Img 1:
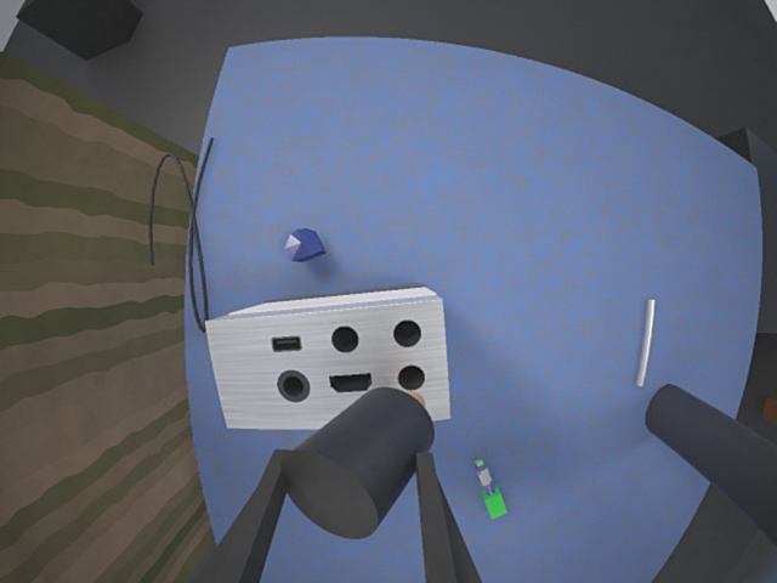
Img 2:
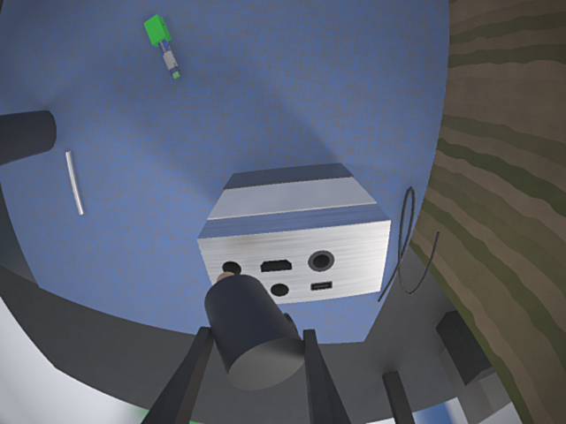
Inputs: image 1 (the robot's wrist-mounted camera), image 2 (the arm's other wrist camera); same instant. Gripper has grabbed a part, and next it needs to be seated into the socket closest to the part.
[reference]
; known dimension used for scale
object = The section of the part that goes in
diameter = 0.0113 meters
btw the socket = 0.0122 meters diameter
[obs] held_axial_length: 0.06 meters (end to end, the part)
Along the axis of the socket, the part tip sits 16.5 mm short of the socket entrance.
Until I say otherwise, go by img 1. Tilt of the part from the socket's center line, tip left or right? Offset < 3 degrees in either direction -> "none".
right
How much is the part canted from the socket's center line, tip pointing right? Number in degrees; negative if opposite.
+26
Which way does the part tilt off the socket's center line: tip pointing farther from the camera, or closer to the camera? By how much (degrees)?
1 degree closer
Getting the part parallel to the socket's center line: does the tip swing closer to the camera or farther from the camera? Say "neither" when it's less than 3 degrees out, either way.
neither
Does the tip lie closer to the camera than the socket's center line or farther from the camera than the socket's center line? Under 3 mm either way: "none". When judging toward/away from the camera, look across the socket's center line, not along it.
farther
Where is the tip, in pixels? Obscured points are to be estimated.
[413, 403]
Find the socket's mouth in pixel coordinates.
[411, 378]
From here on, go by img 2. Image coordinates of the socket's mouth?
[231, 268]
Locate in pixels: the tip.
[226, 280]
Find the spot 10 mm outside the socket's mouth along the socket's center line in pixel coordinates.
[229, 279]
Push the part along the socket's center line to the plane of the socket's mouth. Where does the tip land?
[231, 262]
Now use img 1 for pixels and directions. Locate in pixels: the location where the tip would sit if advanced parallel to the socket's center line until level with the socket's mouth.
[410, 388]
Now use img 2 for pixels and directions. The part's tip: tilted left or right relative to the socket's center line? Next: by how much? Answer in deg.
22 degrees left
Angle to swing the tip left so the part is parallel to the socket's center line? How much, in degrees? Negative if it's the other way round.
-22
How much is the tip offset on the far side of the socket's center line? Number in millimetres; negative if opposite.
-4.9
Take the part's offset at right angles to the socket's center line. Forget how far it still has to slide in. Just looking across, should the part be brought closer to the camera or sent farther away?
farther away
